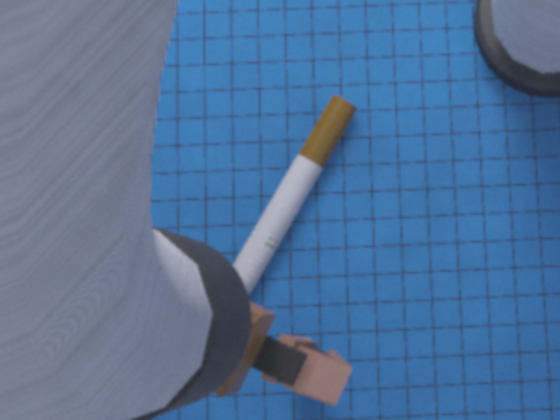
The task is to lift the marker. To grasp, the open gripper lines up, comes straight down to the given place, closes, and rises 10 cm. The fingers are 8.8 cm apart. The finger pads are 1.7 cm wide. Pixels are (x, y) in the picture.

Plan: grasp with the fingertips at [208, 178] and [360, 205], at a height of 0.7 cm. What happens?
It's held firmly, and lifts cleanly.
